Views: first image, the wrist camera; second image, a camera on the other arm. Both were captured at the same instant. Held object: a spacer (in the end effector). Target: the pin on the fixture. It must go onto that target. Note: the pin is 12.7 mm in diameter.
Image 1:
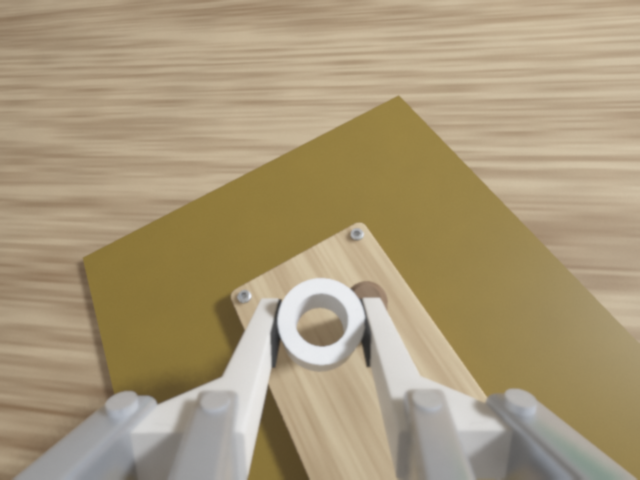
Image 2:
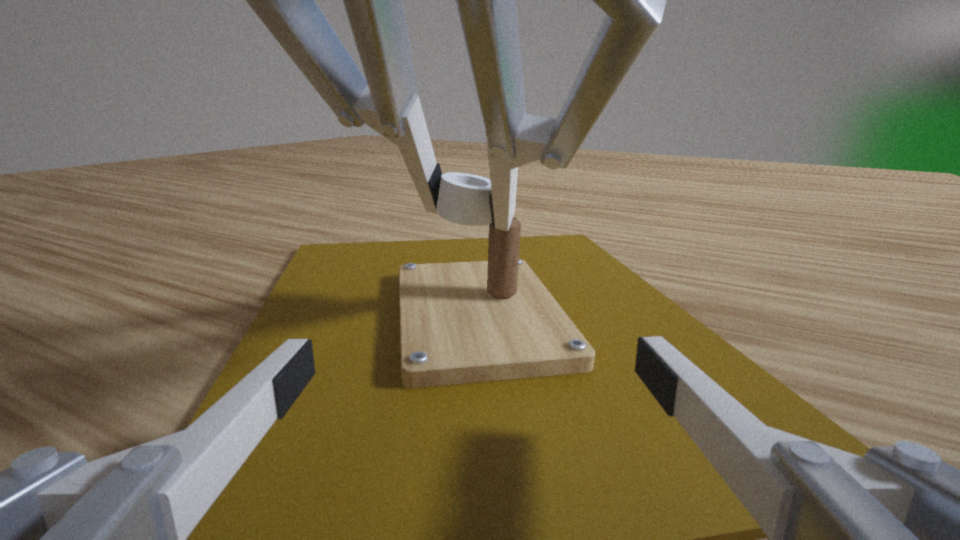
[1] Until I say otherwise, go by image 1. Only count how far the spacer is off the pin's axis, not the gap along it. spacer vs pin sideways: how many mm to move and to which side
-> 15.6 mm, right
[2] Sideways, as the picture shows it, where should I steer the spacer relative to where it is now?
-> Further right
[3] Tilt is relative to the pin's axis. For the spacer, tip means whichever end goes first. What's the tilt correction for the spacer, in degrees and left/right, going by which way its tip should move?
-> 9° right
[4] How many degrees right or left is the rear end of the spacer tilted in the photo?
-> 9° right.
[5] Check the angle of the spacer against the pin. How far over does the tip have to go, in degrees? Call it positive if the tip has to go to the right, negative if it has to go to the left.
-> +9°
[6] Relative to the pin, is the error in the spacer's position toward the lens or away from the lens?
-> Toward the lens
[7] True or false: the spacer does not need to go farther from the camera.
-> False
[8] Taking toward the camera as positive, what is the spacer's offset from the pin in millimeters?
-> 5.8 mm
